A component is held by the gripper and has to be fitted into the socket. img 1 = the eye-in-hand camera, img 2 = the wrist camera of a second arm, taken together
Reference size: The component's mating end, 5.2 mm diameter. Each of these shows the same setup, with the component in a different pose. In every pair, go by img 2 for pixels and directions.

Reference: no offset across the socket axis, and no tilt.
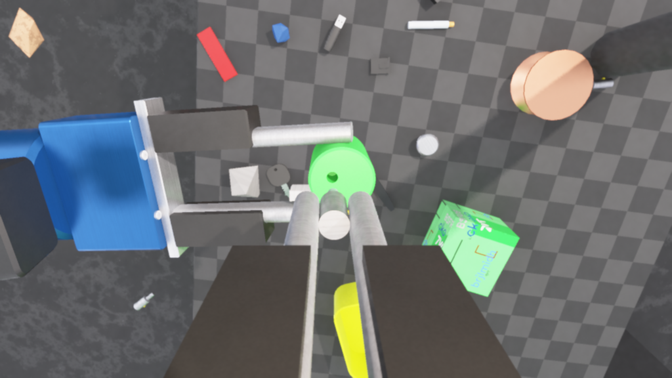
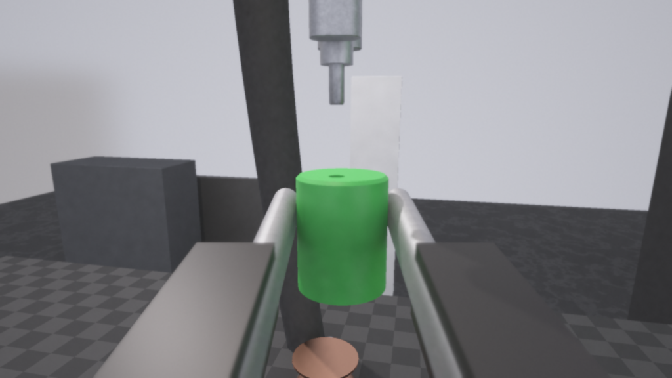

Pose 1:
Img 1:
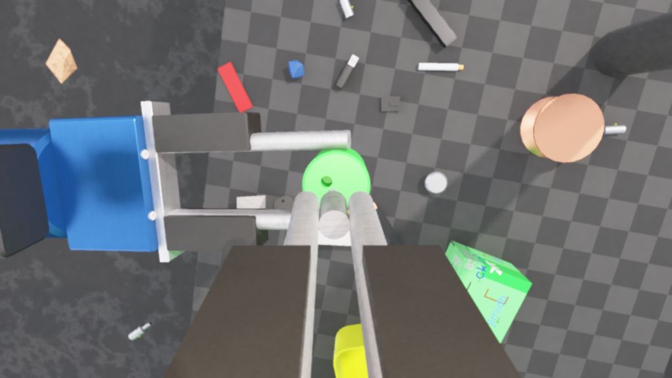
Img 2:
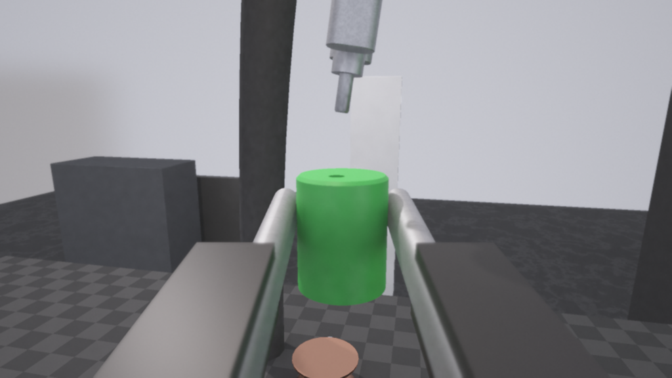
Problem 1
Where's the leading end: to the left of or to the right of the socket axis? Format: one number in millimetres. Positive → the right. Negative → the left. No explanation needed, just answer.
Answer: 1.7
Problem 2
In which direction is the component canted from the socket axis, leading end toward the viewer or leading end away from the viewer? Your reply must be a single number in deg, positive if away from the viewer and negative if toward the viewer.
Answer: -3
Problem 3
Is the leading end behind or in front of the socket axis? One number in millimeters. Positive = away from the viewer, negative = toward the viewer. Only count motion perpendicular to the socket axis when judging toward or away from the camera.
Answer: 4.0
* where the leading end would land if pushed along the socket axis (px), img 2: (341, 174)

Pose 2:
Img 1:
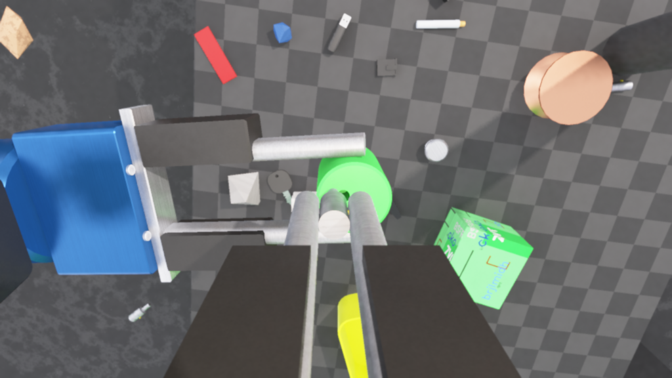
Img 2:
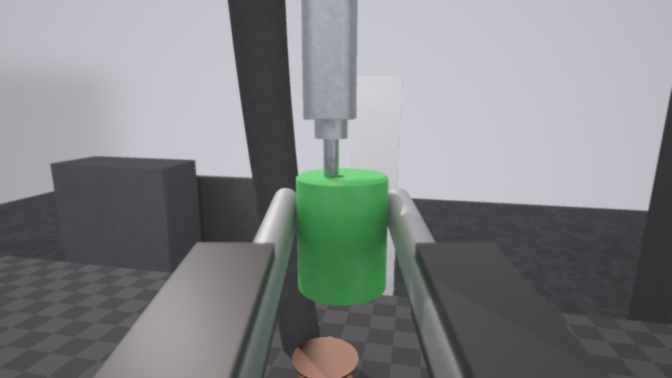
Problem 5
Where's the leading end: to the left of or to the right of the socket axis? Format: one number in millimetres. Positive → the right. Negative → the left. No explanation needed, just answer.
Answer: -1.9
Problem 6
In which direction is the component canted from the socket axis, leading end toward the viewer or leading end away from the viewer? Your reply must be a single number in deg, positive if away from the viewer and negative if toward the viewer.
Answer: 0
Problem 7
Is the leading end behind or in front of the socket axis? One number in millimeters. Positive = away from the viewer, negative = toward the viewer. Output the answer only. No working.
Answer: -4.4
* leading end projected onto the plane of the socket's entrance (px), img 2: (331, 178)

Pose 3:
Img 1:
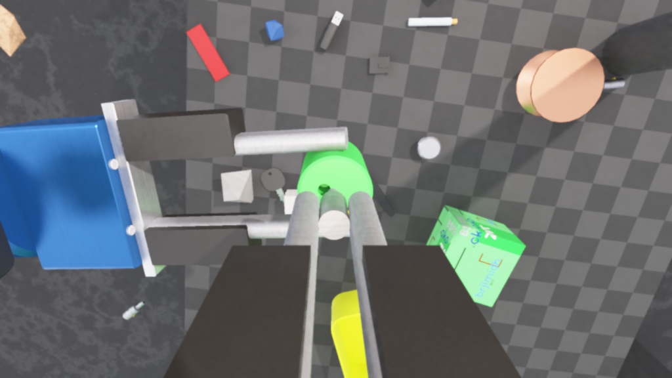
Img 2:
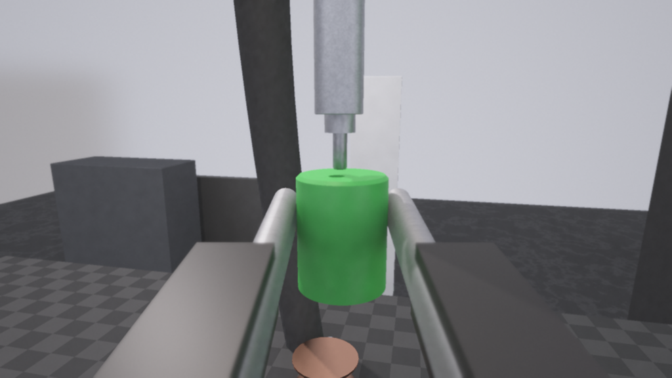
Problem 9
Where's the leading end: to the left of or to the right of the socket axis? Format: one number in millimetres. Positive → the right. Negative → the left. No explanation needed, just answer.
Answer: 1.2
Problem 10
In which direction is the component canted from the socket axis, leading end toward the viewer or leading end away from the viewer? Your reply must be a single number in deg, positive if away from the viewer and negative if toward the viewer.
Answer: 0
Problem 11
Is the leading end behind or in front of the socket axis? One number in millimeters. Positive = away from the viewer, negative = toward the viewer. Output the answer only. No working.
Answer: 3.7
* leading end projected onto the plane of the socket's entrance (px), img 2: (339, 174)

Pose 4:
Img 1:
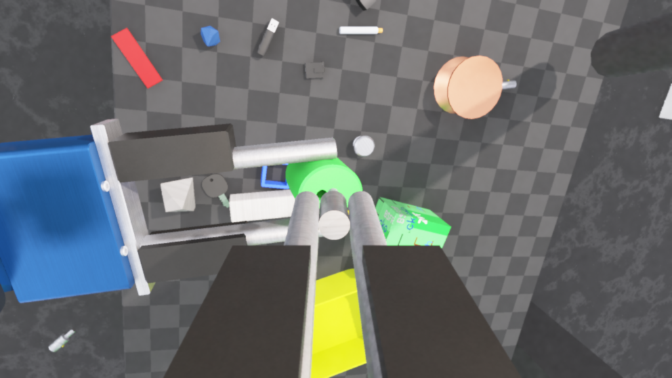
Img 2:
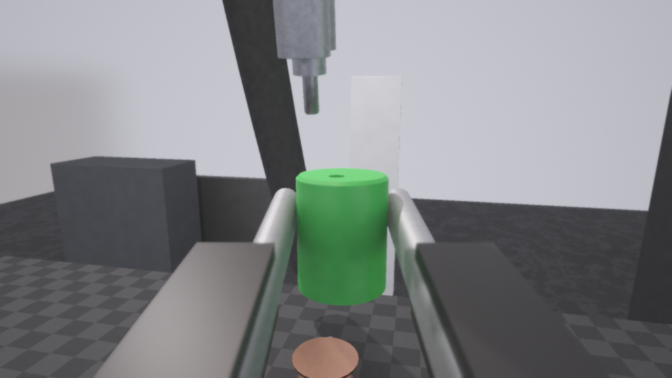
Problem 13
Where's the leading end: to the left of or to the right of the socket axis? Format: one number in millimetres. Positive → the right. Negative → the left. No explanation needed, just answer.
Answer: -8.4
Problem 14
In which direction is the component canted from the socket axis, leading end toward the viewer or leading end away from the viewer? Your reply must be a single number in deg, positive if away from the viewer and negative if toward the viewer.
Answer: 14
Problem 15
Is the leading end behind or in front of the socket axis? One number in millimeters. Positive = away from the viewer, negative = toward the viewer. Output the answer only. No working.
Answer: 0.8
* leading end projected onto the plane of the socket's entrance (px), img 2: (312, 176)
